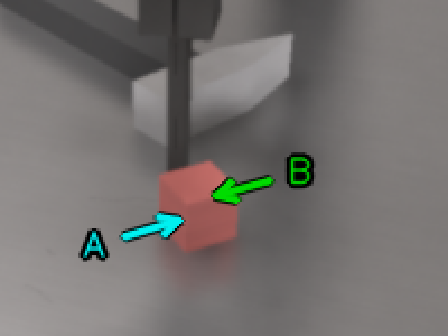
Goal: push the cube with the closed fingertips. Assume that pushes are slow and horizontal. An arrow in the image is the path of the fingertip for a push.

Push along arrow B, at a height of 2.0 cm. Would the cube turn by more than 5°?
Yes.
